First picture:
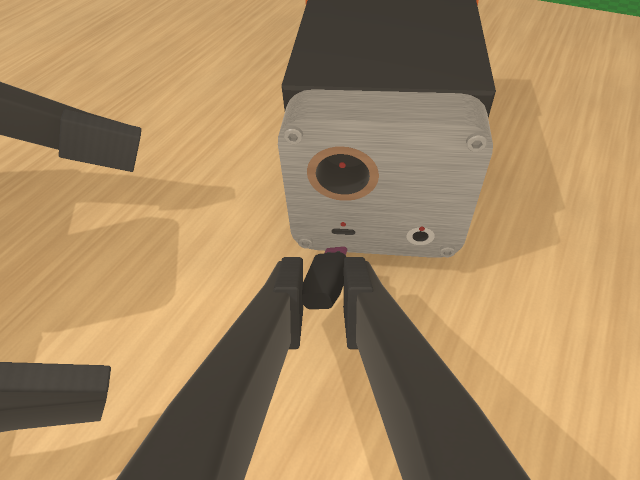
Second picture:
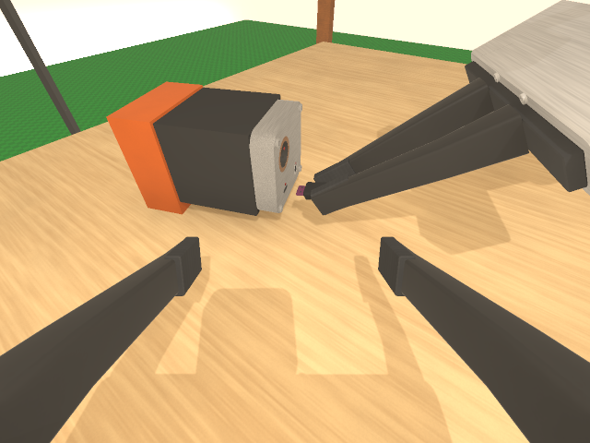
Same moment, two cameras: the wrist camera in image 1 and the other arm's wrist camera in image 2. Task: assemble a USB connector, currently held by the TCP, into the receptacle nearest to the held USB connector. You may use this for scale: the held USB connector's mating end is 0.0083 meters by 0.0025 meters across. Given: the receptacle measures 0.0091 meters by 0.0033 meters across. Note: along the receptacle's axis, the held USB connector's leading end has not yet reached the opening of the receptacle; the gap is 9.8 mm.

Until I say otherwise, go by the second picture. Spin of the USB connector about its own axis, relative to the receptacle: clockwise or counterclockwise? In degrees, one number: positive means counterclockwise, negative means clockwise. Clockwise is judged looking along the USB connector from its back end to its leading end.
+17.5
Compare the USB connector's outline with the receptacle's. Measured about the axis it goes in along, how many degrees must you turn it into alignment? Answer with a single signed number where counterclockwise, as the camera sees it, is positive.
-17.5 degrees
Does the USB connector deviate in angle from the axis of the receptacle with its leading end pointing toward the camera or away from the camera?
Away
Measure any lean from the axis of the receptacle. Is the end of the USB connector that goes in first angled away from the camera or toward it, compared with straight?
away
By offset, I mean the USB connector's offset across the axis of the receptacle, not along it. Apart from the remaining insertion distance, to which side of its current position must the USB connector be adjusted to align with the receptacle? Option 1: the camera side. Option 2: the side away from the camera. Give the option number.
2
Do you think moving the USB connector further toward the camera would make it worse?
Yes
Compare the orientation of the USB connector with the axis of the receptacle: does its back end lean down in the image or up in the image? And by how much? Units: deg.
6.4 deg up
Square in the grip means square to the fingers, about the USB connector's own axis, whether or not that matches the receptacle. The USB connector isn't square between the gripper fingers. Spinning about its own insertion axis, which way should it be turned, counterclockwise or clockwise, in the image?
clockwise
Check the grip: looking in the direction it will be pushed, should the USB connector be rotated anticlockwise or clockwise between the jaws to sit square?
It should be rotated clockwise between the jaws.
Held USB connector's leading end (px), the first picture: x=336, y=249
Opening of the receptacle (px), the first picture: x=343, y=231
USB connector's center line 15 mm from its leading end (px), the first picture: x=326, y=276
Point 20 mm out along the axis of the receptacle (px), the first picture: x=338, y=275
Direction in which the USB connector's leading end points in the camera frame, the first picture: [0.25, -0.58, 0.78]
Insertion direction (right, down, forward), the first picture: [0.11, -0.77, 0.63]
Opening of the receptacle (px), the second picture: x=285, y=188
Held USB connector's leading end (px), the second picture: x=297, y=190
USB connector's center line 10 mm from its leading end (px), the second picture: x=310, y=190
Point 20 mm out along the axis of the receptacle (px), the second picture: x=312, y=193
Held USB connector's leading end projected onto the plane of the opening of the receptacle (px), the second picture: x=284, y=188
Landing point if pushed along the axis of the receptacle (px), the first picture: x=339, y=229
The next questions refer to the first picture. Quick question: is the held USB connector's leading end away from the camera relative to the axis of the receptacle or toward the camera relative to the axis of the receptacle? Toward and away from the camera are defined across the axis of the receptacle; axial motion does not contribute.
Toward
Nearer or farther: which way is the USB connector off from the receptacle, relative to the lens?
Nearer
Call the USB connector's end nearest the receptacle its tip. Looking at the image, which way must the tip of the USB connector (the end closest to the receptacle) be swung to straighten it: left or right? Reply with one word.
left
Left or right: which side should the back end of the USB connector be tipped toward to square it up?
Right
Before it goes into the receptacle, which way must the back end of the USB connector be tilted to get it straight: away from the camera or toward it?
The back end must be tilted 13.5° away from the camera.
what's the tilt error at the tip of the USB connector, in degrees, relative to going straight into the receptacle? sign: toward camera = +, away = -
-13.5°
